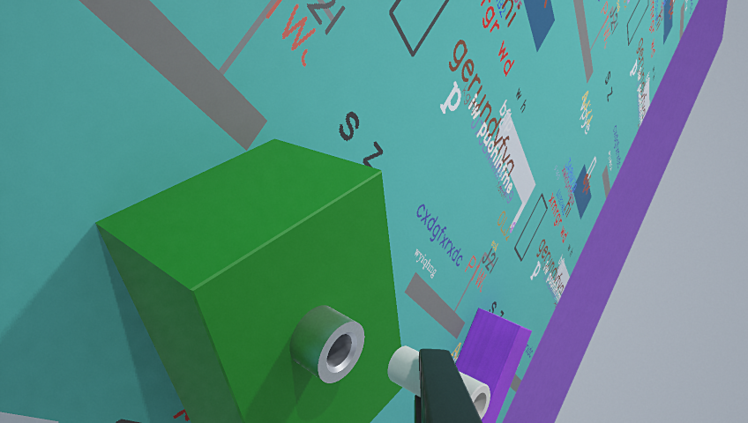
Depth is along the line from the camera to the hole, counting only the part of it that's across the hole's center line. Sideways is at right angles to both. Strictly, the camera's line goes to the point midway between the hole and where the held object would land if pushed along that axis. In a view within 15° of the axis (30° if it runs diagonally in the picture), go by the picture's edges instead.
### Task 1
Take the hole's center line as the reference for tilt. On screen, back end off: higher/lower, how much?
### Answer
Higher, 2°

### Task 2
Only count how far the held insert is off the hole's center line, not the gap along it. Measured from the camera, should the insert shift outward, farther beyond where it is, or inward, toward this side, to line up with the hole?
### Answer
Outward

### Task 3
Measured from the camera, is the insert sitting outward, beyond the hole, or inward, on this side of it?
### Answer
Inward

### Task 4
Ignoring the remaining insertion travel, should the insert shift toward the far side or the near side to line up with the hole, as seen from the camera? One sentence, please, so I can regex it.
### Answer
It should shift toward the far side.

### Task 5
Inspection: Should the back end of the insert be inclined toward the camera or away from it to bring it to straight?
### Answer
The back end should be inclined 8° away from the camera.

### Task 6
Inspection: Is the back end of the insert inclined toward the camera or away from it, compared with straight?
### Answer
The back end is inclined 8° toward the camera.

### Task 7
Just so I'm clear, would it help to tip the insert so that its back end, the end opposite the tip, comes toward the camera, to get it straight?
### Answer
No

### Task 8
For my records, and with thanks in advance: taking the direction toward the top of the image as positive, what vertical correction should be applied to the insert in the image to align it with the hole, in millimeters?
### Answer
-5.5 mm
